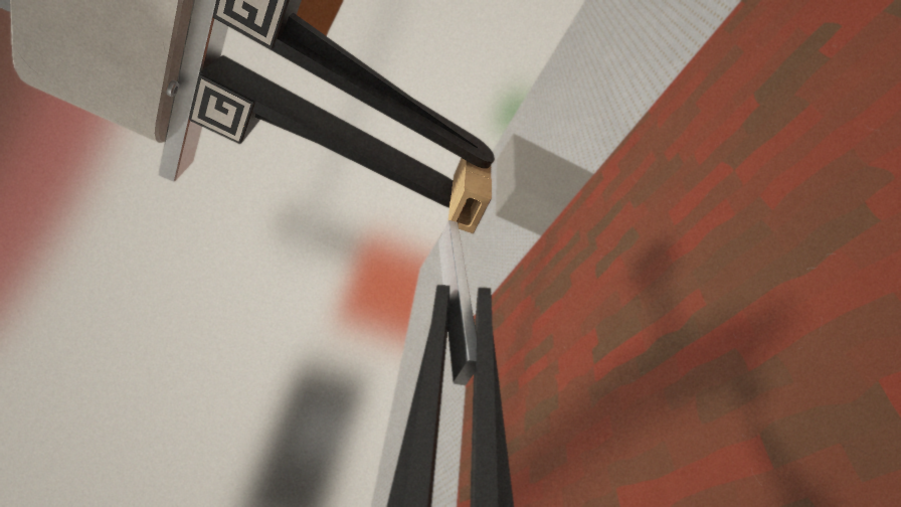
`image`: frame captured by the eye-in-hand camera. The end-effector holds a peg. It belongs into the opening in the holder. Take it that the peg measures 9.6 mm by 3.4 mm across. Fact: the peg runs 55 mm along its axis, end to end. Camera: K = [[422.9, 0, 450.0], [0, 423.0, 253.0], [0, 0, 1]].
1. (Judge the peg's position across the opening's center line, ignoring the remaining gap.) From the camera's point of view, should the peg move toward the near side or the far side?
Toward the near side.

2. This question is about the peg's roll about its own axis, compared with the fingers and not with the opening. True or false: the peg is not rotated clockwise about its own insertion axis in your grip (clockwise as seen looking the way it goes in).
False

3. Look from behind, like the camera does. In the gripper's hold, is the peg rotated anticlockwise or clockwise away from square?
It's rotated clockwise by 20 degrees.

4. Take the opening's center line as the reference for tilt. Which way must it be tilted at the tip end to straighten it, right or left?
right

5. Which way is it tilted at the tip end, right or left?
left

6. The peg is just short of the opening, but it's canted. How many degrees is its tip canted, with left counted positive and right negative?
+9°

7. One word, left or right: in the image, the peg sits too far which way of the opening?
left
